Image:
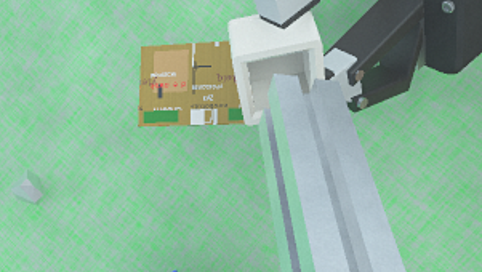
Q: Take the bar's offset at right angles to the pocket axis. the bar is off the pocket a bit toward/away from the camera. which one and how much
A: toward, 3.9 mm

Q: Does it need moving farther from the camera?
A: Yes.

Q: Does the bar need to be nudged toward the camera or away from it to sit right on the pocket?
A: Away from it

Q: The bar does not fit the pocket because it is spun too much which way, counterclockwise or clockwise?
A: clockwise

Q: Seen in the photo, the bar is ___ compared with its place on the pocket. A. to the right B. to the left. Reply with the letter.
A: A

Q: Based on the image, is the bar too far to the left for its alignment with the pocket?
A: No

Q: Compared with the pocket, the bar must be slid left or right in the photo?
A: Left
